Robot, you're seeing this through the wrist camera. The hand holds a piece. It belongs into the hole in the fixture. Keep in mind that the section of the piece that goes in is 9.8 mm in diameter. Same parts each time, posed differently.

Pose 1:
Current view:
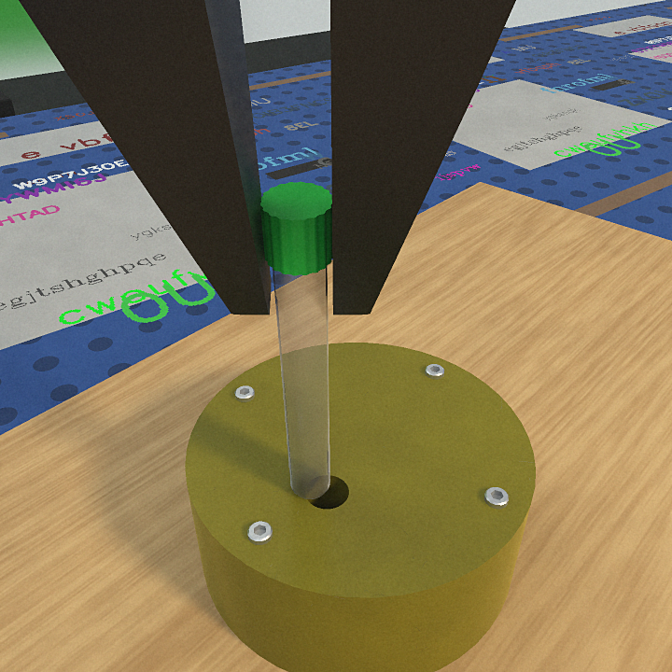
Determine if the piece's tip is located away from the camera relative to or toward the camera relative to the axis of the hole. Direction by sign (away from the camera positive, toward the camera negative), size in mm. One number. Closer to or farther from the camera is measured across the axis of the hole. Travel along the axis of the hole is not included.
2.0
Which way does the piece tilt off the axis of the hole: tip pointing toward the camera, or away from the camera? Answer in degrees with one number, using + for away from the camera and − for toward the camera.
7
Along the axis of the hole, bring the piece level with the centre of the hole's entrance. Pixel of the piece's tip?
[310, 486]

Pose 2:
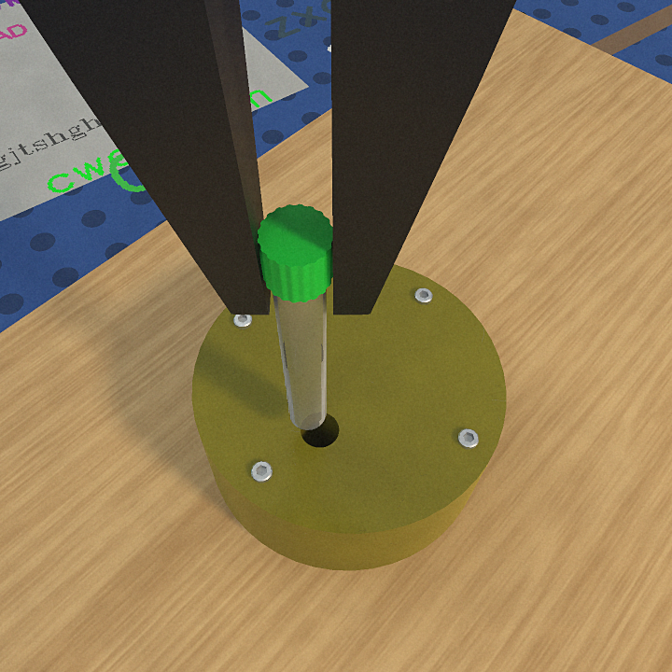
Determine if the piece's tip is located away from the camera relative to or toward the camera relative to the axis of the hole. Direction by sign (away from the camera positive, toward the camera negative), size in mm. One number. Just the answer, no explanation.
0.2
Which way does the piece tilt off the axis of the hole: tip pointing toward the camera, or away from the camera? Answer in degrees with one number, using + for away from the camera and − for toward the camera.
6
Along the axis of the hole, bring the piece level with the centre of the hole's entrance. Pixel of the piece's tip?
[308, 429]
